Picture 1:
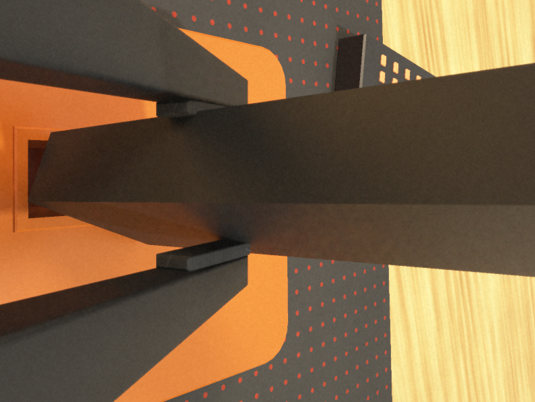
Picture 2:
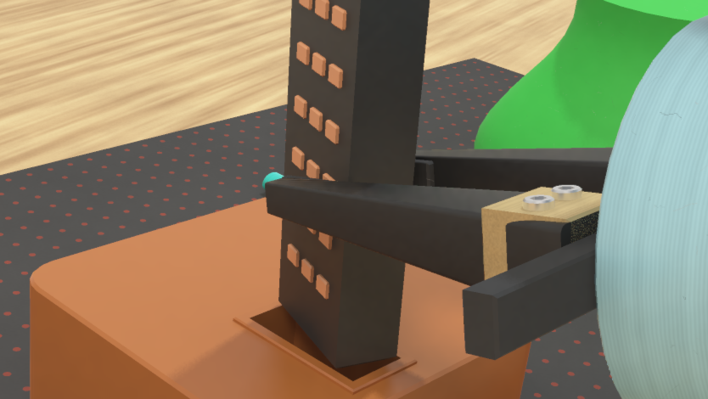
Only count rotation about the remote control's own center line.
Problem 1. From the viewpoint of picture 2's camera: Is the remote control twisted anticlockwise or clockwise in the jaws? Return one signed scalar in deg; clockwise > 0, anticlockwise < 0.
21

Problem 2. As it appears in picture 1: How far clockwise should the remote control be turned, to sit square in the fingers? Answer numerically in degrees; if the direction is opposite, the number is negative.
-21

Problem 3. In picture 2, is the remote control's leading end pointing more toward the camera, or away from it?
Away

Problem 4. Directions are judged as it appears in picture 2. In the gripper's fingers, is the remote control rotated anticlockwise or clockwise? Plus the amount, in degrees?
21 deg clockwise
